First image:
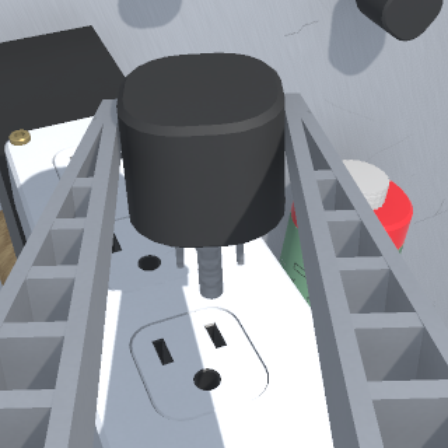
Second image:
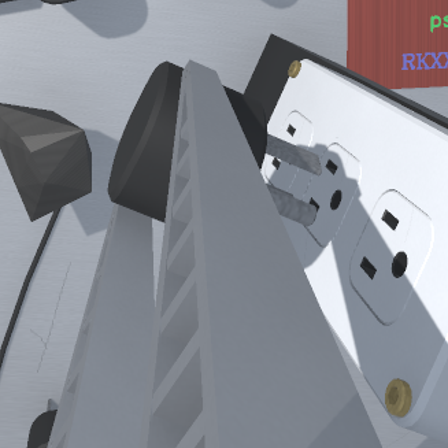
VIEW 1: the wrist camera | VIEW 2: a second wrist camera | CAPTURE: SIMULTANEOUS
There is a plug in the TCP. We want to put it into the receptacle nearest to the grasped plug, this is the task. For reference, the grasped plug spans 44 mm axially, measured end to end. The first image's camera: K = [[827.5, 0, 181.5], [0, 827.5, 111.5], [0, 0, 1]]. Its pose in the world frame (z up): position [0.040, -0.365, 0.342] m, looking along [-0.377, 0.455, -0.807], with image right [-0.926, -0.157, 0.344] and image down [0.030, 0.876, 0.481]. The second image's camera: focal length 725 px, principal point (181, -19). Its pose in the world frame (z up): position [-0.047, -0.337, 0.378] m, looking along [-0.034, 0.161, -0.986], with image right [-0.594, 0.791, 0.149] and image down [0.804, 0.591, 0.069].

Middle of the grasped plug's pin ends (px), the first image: (210, 273)
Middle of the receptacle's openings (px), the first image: (197, 359)
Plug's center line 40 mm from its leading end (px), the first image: (200, 106)
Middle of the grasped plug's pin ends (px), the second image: (309, 199)
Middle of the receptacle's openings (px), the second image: (388, 253)
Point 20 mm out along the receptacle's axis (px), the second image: (314, 222)
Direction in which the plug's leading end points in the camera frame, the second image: [0.91, 0.41, 0.12]
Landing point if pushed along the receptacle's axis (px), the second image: (393, 234)
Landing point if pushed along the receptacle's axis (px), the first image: (213, 350)
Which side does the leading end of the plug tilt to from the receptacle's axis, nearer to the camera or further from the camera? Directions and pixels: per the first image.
Nearer
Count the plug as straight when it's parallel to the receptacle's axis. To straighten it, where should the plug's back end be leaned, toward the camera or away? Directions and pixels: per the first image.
It should be leaned toward the camera.
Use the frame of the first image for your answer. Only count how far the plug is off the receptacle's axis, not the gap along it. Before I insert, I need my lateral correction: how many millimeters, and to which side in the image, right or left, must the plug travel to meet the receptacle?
3.6 mm, left
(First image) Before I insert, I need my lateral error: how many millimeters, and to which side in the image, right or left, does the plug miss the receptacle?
3.6 mm, right
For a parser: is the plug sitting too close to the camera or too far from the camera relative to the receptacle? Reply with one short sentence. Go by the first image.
It is too far from the camera.
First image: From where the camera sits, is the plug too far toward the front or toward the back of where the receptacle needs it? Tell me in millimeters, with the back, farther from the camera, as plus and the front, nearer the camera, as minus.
+2.5 mm
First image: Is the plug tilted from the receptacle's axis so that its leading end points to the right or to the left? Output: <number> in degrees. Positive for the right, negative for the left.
1
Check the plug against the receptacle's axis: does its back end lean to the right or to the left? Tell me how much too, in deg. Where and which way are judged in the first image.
Left, 1 degree
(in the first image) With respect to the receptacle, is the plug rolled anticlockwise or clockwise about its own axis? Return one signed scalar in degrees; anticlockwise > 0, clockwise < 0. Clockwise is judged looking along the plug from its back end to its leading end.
-20
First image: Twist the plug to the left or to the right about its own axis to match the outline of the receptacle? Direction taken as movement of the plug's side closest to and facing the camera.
Right
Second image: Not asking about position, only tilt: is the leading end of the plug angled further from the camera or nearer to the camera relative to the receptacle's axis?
Nearer
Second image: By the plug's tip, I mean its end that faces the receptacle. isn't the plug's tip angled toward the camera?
yes
